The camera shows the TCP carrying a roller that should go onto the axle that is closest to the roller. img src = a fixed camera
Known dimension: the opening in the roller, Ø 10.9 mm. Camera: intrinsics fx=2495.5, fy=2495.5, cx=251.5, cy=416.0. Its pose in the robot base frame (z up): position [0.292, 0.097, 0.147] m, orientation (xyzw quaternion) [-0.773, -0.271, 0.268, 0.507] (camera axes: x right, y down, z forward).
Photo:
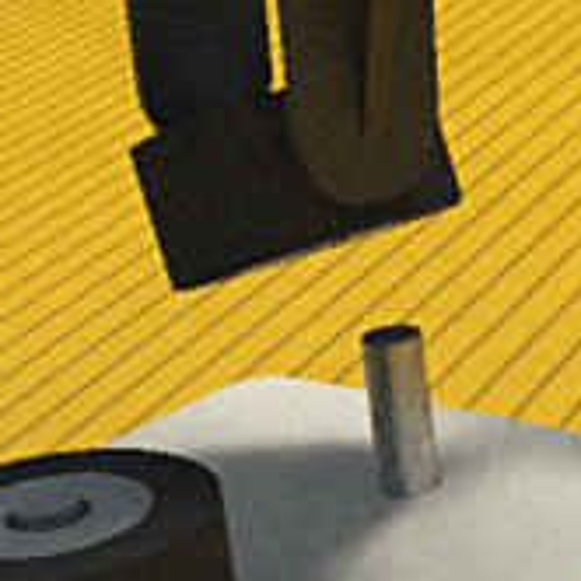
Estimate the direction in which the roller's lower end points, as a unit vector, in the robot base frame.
[0.33, -0.10, -0.94]

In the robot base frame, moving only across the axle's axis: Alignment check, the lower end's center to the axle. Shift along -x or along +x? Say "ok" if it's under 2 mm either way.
+x

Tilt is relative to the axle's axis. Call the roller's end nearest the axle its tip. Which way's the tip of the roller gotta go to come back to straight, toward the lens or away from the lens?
Away

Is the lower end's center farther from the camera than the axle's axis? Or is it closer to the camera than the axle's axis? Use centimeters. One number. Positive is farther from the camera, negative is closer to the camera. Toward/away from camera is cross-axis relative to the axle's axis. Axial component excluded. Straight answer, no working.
+0.9

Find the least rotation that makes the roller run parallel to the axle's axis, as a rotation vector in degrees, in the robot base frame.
[6, 19, 0]

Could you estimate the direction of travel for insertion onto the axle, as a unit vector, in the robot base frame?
[0.00, 0.00, -1.00]

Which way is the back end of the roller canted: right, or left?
It's canted left.

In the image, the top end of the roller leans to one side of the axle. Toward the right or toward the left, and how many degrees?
Toward the left, 9.8°

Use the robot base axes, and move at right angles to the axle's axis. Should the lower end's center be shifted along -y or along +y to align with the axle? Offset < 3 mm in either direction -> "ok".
ok
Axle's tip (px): [390, 334]
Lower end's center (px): [319, 249]
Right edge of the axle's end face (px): [422, 330]
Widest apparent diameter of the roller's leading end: 304 px
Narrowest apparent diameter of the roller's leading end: 8 px
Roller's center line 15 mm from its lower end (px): [287, 146]
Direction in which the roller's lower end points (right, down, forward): [0.30, 0.95, 0.03]
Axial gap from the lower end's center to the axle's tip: 1.1 cm
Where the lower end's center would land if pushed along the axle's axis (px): [329, 322]
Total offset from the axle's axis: 1.2 cm
